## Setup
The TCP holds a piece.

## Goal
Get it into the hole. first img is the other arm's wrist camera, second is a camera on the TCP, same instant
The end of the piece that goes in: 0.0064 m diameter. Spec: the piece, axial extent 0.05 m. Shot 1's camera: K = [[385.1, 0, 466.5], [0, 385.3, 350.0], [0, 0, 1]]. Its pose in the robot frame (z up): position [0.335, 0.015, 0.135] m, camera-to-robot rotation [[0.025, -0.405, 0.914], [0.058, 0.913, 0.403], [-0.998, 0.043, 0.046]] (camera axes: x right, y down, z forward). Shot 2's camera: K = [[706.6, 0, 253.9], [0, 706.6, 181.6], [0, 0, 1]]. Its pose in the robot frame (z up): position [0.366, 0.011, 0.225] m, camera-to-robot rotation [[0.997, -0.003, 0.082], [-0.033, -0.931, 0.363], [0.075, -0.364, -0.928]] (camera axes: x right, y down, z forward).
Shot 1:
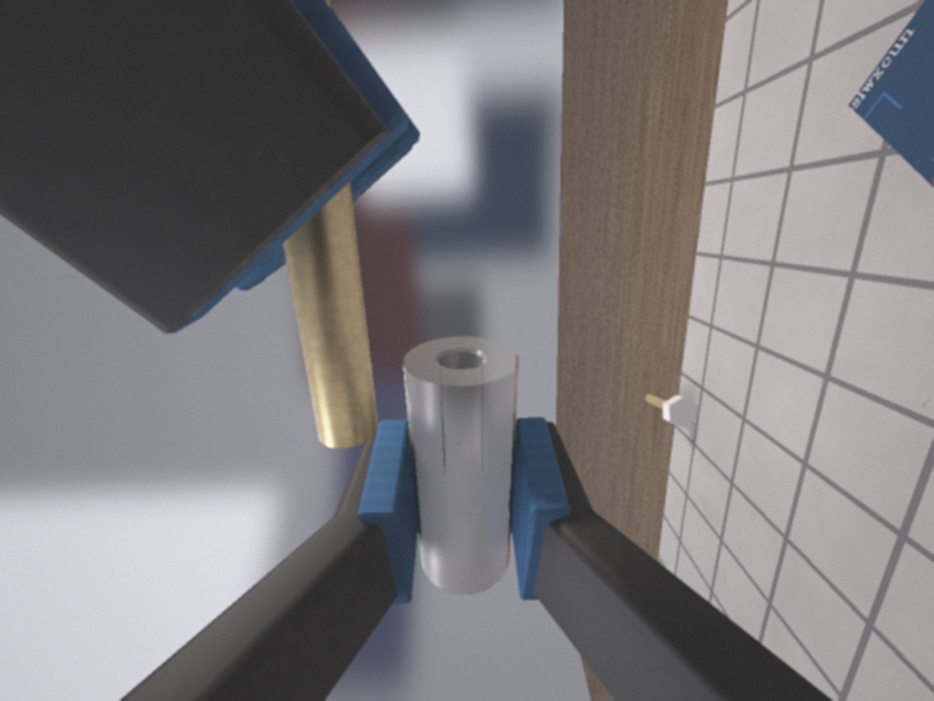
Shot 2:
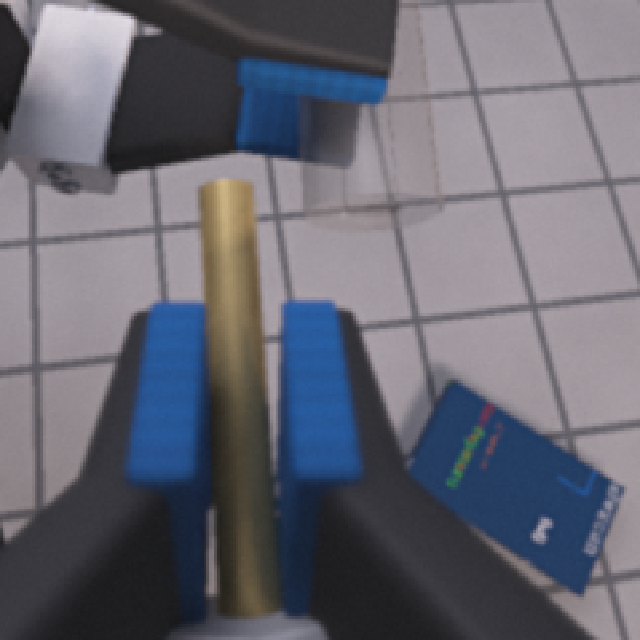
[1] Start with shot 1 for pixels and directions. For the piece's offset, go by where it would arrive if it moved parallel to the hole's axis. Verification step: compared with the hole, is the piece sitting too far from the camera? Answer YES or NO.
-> NO
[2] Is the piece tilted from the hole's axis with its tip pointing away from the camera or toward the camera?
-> Toward
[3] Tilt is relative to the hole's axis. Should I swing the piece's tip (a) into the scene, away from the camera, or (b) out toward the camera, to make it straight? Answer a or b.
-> a
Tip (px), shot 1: (349, 430)
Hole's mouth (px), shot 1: (461, 357)
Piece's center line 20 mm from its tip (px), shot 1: (321, 245)
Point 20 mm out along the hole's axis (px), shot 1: (458, 224)
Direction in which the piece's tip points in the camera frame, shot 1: [0.01, 0.93, 0.37]
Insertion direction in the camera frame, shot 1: [0.01, 0.91, 0.40]
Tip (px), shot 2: (226, 188)
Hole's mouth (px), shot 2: (372, 213)
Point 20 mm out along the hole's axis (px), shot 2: (386, 371)
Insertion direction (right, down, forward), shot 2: [-0.03, -0.95, 0.32]
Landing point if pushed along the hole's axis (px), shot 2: (225, 186)
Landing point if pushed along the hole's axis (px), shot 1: (349, 432)
